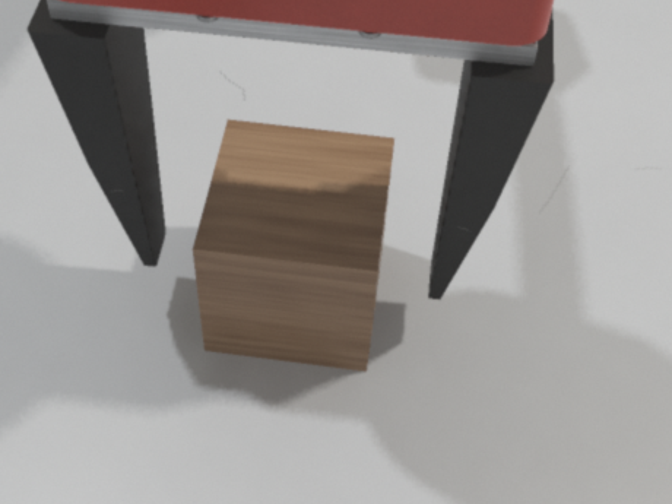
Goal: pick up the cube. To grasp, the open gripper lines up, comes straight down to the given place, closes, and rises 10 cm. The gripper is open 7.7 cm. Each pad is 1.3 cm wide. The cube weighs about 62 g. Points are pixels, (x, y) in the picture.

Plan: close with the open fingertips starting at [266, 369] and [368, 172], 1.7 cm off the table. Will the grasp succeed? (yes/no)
yes
